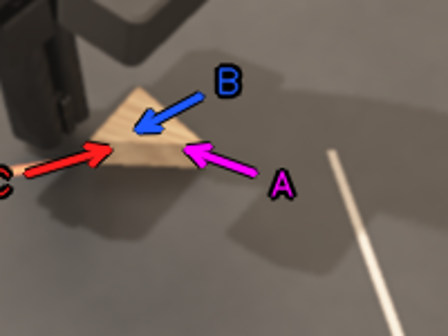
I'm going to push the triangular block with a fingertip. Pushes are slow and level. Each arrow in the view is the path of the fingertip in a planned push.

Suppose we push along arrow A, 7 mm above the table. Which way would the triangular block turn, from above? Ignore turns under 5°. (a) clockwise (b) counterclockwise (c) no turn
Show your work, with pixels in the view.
The push goes from (253, 173) to (188, 149).
In the view, it goes mostly left.
The center of mass is at (145, 134).
The push's line passes through the center of mass.
Pushing left, through the center of mass, slides it with almost no turn.
Answer: c
